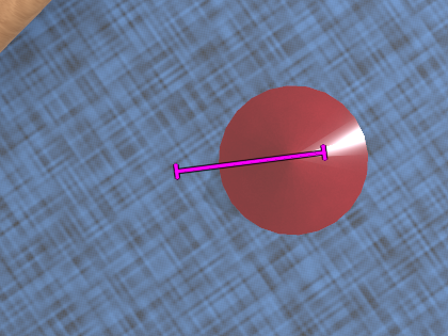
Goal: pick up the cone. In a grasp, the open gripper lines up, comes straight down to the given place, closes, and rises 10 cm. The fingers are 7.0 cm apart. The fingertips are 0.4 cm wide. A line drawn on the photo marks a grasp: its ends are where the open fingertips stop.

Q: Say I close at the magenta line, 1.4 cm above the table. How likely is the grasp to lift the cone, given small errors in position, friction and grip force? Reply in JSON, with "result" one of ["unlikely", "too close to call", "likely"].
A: {"result": "unlikely"}
